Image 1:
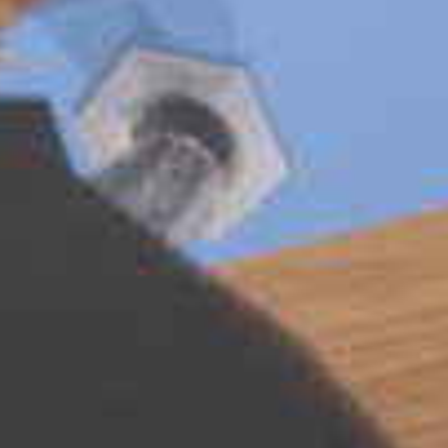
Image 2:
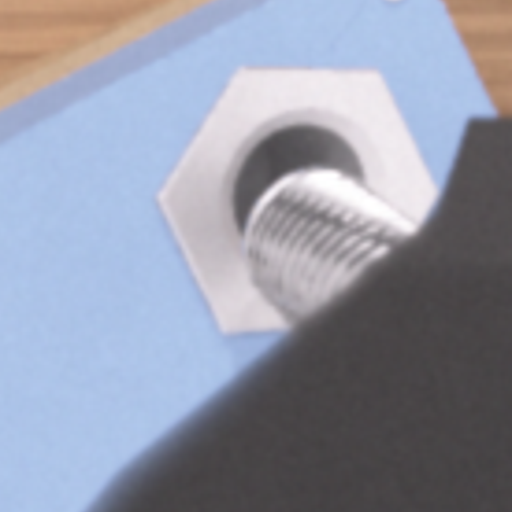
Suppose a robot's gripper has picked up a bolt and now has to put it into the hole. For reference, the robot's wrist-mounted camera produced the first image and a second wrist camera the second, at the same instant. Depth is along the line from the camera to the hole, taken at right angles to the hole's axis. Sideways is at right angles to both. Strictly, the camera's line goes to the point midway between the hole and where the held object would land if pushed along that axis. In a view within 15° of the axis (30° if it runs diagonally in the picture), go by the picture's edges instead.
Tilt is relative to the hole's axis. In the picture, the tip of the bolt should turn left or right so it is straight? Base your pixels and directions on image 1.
left

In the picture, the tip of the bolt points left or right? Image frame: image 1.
right

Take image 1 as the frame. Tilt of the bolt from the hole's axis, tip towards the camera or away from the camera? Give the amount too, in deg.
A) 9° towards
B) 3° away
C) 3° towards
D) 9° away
D

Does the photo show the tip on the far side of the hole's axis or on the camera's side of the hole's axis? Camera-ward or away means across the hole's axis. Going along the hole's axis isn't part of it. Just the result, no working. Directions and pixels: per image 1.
Camera's side
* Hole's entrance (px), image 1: [176, 149]
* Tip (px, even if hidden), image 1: [172, 183]
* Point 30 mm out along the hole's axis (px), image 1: [104, 251]
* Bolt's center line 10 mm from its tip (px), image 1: [146, 204]
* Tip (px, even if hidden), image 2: [309, 235]
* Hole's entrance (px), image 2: [305, 195]
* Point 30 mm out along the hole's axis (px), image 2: [393, 215]
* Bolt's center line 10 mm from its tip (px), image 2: [341, 263]
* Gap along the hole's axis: 15 mm
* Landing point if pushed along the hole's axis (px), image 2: [272, 223]
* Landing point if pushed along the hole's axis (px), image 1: [202, 137]
